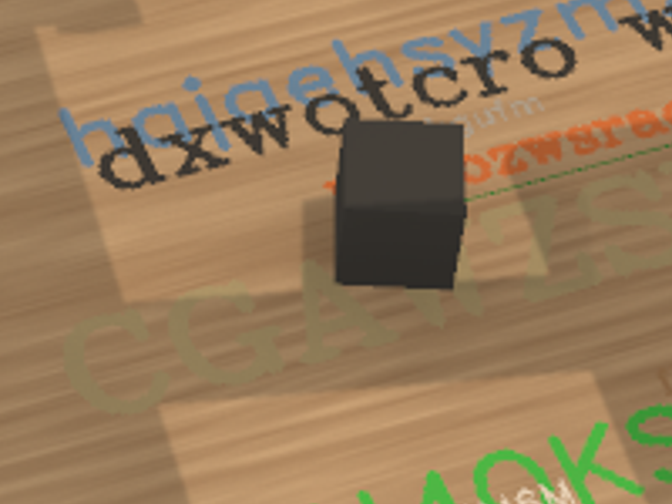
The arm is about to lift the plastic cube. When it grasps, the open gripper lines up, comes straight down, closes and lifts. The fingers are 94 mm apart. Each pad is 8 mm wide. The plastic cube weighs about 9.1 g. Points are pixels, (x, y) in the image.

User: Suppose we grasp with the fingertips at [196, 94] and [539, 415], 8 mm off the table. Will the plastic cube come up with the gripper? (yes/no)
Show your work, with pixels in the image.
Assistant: Way in: clear.
The fingers overlap it by 14 mm from their tips.
They meet a corner or a slope.
That's too steep for friction to hold.
Answer: no
